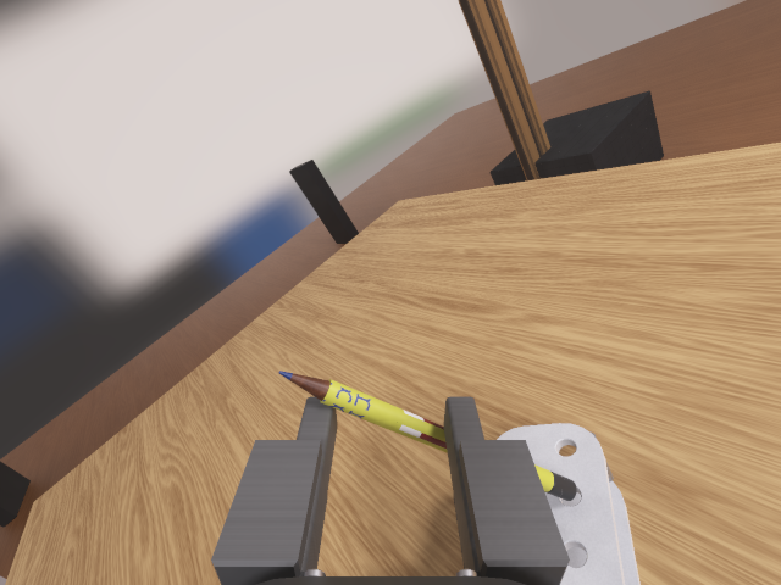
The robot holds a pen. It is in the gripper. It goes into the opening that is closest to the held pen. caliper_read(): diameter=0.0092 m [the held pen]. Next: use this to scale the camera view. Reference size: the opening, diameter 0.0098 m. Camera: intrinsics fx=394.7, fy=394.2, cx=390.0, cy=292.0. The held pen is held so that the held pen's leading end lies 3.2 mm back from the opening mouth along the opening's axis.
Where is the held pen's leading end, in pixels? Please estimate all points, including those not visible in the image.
[570, 490]
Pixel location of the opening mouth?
[569, 494]
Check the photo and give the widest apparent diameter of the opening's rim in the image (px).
23
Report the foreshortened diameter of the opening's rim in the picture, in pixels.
20
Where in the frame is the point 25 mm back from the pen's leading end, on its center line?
[527, 473]
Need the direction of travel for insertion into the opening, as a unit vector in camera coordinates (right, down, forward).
[0.49, 0.76, 0.43]
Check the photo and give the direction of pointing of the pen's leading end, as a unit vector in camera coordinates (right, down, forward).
[0.87, 0.43, 0.25]
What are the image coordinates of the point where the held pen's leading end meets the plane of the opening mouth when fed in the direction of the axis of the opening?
[572, 494]
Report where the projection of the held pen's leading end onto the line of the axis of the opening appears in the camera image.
[567, 491]
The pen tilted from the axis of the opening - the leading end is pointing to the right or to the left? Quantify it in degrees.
31° right
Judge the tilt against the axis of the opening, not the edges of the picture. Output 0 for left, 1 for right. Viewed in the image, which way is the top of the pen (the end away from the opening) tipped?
0
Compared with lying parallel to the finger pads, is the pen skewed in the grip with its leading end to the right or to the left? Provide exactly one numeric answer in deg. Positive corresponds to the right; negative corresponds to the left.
+60
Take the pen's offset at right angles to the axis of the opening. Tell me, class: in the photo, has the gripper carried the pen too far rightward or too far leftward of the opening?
It has carried it too far rightward.
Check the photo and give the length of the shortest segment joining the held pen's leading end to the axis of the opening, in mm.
1
